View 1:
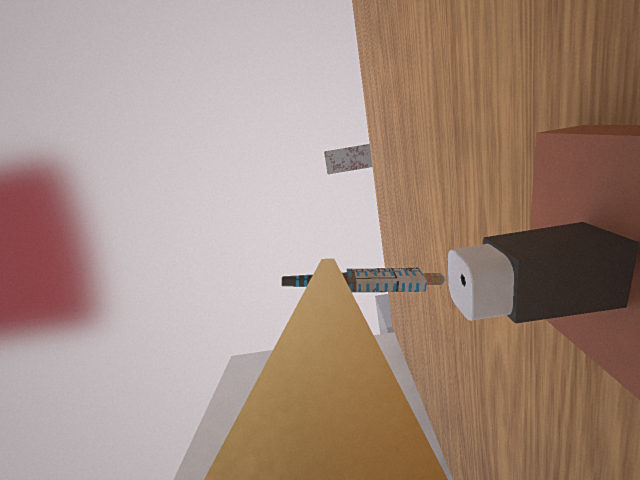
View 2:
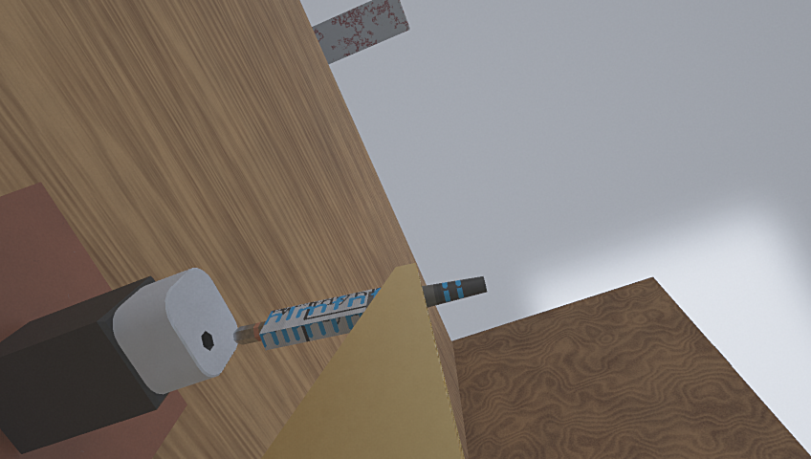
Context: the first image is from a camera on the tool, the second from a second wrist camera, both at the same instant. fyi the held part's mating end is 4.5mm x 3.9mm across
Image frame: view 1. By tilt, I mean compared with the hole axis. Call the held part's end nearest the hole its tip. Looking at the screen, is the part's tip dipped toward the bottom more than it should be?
Yes
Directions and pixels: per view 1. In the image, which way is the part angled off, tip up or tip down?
Tip down
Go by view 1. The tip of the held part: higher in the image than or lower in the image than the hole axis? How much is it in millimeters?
higher, 1.6 mm
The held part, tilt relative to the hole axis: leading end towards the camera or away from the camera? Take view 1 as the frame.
away
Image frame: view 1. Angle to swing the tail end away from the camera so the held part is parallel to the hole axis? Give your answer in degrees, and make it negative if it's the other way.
3
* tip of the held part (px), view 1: (444, 278)
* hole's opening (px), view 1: (463, 280)
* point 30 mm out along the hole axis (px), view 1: (385, 292)
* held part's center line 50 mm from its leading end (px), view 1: (314, 280)
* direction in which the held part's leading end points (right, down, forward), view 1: [1.00, -0.02, -0.02]
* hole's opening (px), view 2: (207, 340)
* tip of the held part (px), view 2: (236, 336)
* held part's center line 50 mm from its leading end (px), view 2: (433, 294)
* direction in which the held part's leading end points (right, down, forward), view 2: [-0.97, 0.22, 0.09]
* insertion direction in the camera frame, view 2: [-0.93, 0.34, 0.16]
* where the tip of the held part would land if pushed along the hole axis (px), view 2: (211, 345)
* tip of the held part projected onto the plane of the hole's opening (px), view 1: (462, 276)
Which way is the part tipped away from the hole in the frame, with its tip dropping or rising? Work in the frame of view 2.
rising
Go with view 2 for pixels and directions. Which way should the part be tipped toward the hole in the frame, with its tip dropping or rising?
dropping
